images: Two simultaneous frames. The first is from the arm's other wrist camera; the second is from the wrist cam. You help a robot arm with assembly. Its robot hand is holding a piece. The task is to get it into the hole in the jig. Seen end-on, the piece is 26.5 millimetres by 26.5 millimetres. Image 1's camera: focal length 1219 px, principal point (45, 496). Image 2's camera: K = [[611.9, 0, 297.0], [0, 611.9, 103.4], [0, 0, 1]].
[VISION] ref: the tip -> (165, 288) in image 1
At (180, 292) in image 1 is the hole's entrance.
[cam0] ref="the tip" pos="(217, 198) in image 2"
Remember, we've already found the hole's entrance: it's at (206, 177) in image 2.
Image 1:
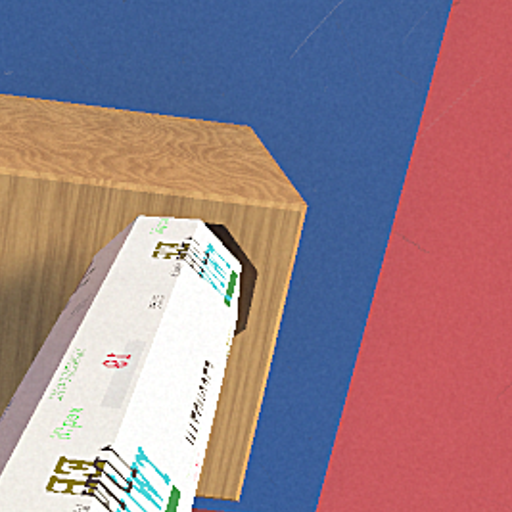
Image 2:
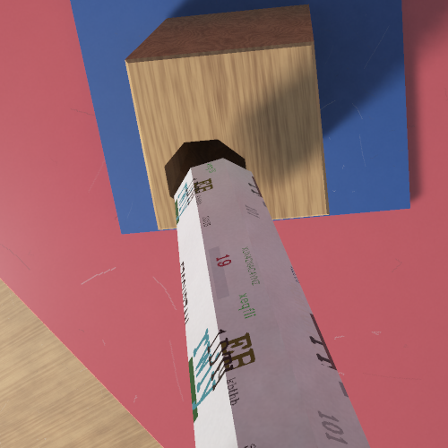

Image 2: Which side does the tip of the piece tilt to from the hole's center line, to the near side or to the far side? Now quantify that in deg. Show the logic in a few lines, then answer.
Tip at (217, 198)
50 mm back along its center line: (237, 275)
If it were straight, that would be at (194, 290)
The difference has a component of 21.8 px to the near side
At about 3.31 px/mm, that's 21.8 / 3.31 = 6.6 mm
Its rear end leans asin(6.6 / 50) = 8° that way, so its tip points to the far side
Final answer: Far side, 8°
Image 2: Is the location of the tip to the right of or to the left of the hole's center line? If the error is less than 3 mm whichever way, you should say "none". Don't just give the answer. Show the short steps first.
Tip at (217, 198), hole at (206, 177)
Gap along the axis ≈ 9.4 mm
Pushed straight in, it lands at (220, 185)
Its miss has a component of 15.5 px right
Scale that way ≈ 2.89 px/mm
Offset = 15.5 / 2.89 = 5.4 mm
Final answer: Right
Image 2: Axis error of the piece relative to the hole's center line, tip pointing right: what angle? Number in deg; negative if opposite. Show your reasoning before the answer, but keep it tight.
Tip at (217, 198)
50 mm back along its center line: (237, 275)
If it were straight, that would be at (194, 290)
The difference has a component of 36.7 px right
At about 3.9 px/mm, that's 36.7 / 3.9 = 9.4 mm
Its rear end leans asin(9.4 / 50) = 11° that way, so its tip points left
Final answer: -11
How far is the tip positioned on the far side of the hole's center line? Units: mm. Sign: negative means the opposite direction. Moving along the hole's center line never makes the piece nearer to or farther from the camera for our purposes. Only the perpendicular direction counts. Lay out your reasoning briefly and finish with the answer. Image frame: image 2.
Image 2: tip at (217, 198), hole at (206, 177)
Image 1: tip at (165, 288), hole at (180, 292)
Let g be the gap along the axis, d the offset away from image 2's camera, and s the offset to the right in image 2
s ≈ 5.4 mm
In image 2 it looks 5.6 mm out along the axis: 0.46 g + 0.89 d - 0.02 s = 5.6
In image 1 it looks -1.5 mm out along the axis: 0.35 g - 0.62 d - 0.71 s = -1.5
Solving: g = 9.4 mm, d = 1.5 mm
Final answer: 1.5
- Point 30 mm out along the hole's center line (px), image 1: (199, 350)
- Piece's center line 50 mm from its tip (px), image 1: (119, 404)
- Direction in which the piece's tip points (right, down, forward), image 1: [0.22, -0.49, 0.84]
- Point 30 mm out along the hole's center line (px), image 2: (193, 222)
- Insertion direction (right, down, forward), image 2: [-0.01, -0.33, 0.94]
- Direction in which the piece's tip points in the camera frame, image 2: [-0.22, -0.25, 0.94]
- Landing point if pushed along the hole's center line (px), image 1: (161, 272)
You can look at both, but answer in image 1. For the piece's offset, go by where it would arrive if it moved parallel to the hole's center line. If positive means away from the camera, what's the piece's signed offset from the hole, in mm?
-5.0 mm
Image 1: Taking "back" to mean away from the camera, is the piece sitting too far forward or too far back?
too far forward
